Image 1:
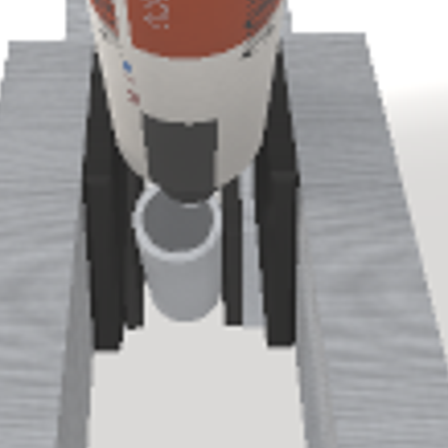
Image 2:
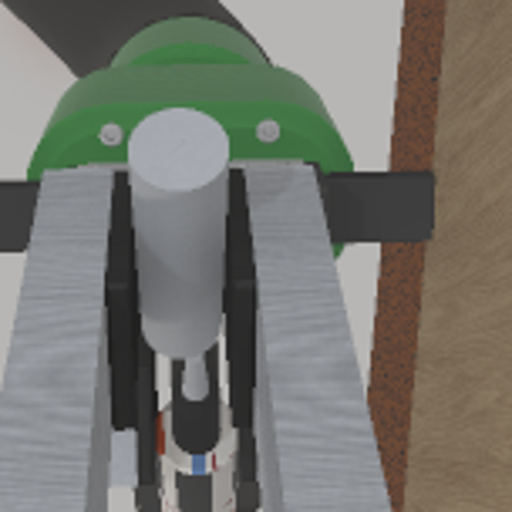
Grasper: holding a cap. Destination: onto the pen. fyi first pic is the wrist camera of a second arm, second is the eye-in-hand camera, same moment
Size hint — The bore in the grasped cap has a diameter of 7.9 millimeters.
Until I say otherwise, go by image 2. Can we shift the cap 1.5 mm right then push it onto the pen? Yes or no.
Yes. It's already straight, so go ahead.
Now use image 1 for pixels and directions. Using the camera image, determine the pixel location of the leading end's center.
(177,218)
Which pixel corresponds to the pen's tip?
(190,198)
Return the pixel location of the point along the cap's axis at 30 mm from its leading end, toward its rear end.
(184,275)
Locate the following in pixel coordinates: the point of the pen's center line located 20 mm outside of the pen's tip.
(191,238)
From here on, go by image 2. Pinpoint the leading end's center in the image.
(181,323)
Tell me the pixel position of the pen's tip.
(194,355)
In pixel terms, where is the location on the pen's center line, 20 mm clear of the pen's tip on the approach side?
(192,284)
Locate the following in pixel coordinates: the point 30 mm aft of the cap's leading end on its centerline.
(179,187)
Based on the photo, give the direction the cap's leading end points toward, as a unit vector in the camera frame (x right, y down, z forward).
[-0.02, 0.55, 0.84]
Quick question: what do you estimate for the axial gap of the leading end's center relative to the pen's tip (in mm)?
9.9 mm
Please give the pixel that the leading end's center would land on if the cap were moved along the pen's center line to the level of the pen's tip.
(183,356)
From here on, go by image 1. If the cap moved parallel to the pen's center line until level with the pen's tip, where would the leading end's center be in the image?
(176,197)
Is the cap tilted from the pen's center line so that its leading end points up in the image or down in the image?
Up
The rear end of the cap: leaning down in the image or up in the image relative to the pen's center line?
Down
